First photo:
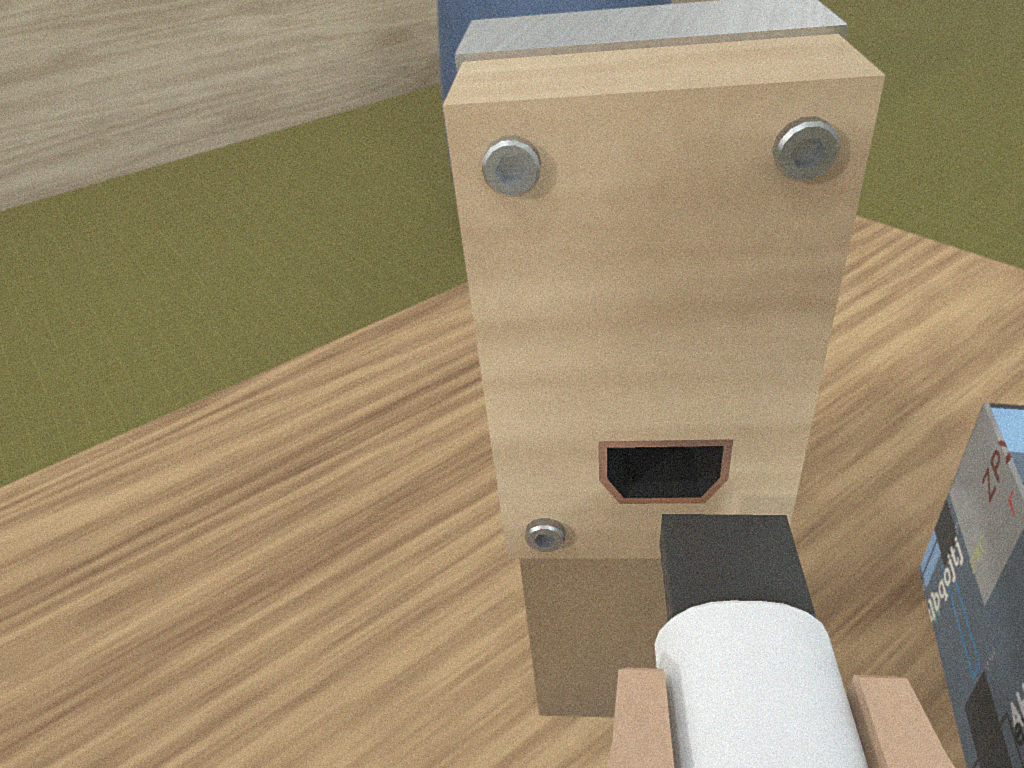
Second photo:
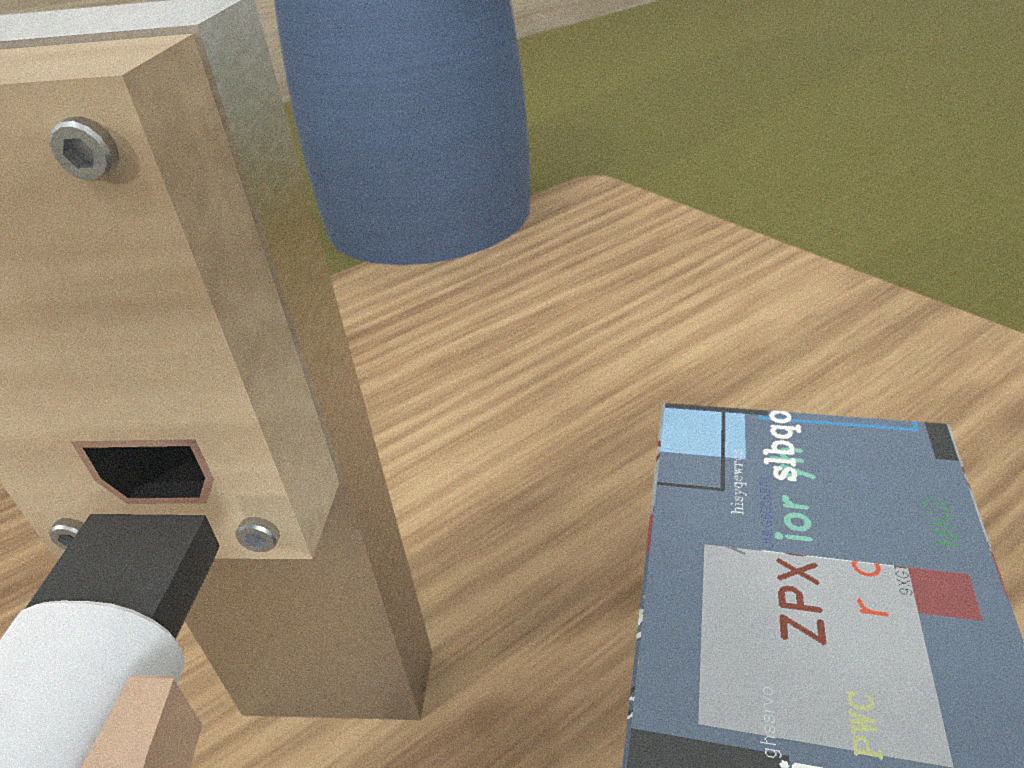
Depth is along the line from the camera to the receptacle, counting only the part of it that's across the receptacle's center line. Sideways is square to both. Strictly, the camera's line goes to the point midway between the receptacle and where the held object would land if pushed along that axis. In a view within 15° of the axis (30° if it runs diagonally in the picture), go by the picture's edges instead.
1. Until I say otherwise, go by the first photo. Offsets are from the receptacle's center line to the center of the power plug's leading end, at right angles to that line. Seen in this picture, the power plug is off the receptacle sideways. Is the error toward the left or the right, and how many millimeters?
Toward the right, 5 mm
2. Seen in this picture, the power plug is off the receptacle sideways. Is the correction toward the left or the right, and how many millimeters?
Toward the left, 5 mm
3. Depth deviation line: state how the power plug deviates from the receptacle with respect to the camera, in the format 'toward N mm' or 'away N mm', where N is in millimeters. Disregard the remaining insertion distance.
away 2 mm
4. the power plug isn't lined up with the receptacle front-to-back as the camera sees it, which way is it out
back, away from the camera
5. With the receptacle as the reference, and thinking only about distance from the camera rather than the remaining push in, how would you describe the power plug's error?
Further from the camera than the target
